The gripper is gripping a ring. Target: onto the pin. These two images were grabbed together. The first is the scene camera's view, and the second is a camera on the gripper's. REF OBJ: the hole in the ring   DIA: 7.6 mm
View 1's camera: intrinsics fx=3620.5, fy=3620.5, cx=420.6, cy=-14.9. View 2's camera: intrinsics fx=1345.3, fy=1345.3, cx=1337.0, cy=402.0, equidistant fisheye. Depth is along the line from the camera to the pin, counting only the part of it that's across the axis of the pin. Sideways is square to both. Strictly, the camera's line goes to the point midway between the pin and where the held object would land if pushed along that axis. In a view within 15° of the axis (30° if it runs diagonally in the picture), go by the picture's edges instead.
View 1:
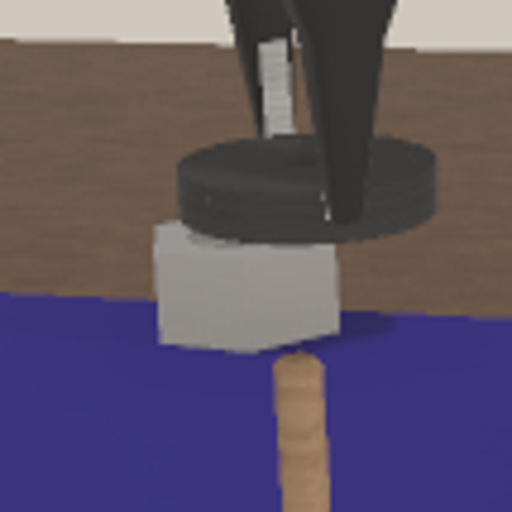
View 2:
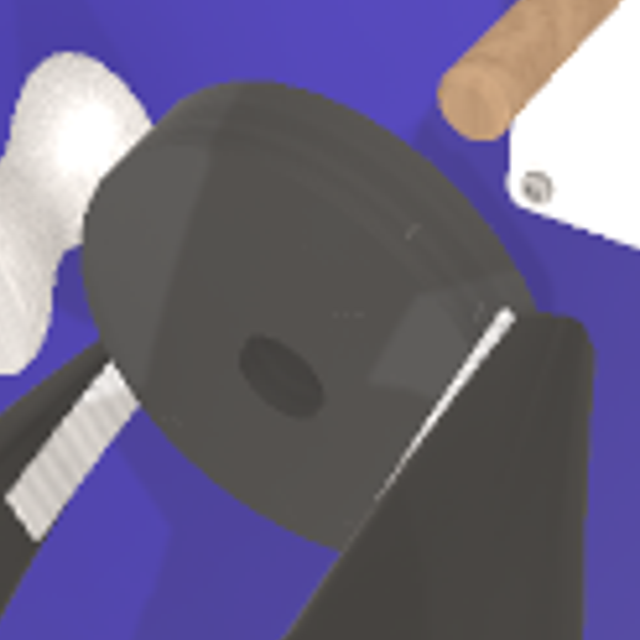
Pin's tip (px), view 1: (297, 357)
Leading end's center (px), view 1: (308, 213)
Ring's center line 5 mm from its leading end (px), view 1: (307, 179)
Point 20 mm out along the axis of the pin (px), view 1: (288, 225)
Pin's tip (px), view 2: (466, 110)
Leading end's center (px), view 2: (333, 305)
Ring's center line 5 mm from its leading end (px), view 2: (299, 352)
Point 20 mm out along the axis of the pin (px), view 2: (338, 257)
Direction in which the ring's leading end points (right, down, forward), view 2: [0.00, -0.69, 0.73]
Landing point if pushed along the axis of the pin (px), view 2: (468, 141)
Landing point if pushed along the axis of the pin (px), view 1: (317, 357)
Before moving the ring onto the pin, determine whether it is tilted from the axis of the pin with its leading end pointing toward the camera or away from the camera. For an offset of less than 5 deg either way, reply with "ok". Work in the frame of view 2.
ok
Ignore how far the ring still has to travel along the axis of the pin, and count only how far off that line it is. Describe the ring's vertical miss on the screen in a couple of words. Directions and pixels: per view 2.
Too far down
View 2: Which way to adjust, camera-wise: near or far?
Near.
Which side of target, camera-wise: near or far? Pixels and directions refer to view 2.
Far.
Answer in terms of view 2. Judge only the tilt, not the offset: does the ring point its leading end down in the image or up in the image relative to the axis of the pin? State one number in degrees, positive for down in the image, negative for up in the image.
-1
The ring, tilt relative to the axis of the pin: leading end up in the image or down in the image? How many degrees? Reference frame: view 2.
Up, 1 deg
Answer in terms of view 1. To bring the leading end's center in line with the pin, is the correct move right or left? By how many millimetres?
Left, 3.0 mm
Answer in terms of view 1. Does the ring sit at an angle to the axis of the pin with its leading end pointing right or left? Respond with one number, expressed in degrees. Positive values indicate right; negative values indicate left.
-2
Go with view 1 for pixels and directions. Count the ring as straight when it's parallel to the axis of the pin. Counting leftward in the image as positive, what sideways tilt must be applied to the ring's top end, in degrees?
2°
